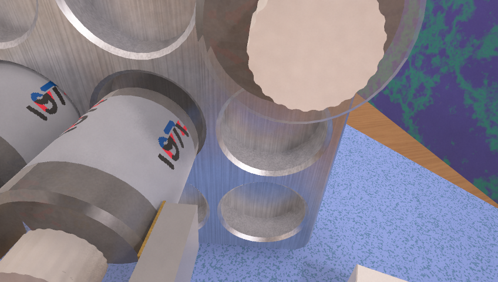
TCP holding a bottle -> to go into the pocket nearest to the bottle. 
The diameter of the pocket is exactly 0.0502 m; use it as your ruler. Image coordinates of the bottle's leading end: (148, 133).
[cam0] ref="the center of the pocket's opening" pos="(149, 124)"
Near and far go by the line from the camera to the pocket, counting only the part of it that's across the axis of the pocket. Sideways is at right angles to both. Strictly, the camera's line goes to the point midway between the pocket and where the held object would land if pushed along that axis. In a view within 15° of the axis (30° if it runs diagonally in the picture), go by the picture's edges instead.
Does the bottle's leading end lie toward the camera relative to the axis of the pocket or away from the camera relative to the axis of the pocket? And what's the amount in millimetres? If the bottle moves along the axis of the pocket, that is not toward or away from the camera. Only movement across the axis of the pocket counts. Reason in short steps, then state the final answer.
Leading end at (148, 133), pocket at (149, 124)
Gap along the axis ≈ 2.4 mm
Pushed straight in, it lands at (150, 130)
Its miss has a component of 4.8 px away from the camera
Scale that way ≈ 1.64 px/mm
Offset = 4.8 / 1.64 = 2.9 mm
So: away, 2.9 mm
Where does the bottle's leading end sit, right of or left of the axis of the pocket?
right
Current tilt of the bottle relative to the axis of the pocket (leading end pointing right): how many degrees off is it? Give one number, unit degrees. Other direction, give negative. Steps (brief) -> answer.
Leading end at (148, 133)
50 mm back along its center line: (91, 218)
If it were straight, that would be at (96, 221)
The difference has a component of 6.4 px left
At about 3.27 px/mm, that's 6.4 / 3.27 = 2.0 mm
Its tail end leans asin(2.0 / 50) = 2° that way, so its leading end points right
So: +2
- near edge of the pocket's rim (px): (172, 85)
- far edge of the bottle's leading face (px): (130, 162)
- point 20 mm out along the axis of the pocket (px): (132, 151)
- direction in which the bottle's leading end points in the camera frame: [0.08, -0.57, 0.82]
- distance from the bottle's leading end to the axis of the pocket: 3.4 mm
